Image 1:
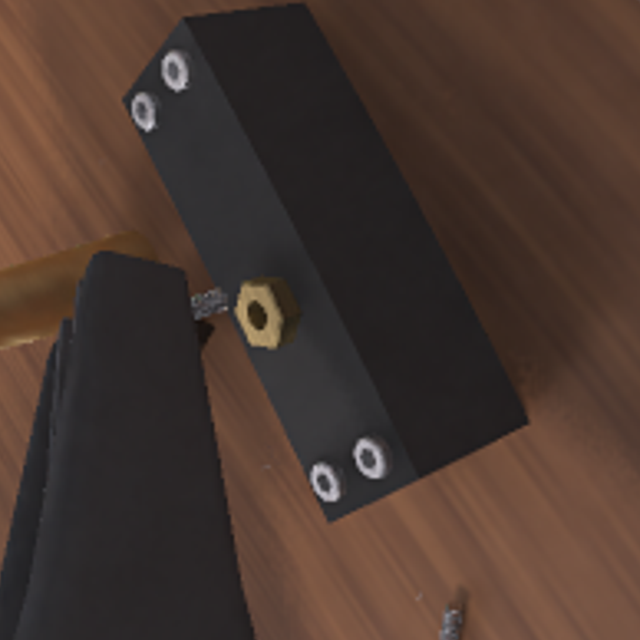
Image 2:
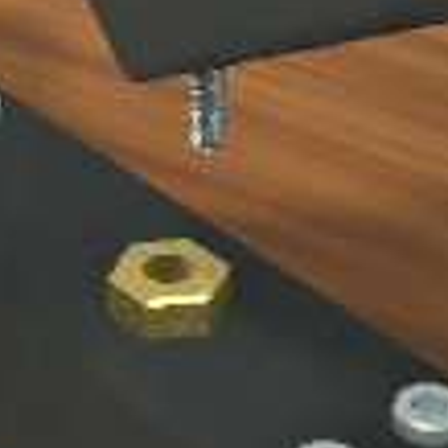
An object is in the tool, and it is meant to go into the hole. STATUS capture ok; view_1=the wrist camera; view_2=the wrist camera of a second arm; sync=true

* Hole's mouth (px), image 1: (257, 315)
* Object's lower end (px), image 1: (220, 299)
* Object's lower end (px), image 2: (208, 141)
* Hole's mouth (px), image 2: (168, 268)
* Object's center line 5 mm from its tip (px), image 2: (208, 89)
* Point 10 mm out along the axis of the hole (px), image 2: (168, 166)
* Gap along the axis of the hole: 9.0 mm
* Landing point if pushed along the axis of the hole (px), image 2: (207, 231)
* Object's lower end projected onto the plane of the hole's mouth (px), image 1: (272, 283)

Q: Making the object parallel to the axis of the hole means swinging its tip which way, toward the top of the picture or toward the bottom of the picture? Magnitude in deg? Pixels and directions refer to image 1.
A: 0.6° down

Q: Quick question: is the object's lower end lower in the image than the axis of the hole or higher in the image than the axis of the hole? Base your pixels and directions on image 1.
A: Higher

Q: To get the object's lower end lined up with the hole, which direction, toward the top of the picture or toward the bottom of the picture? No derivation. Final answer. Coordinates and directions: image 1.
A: Down

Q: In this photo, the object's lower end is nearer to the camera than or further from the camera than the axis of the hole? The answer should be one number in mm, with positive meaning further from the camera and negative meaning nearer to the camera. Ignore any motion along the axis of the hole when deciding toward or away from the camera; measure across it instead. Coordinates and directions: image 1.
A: -5.4
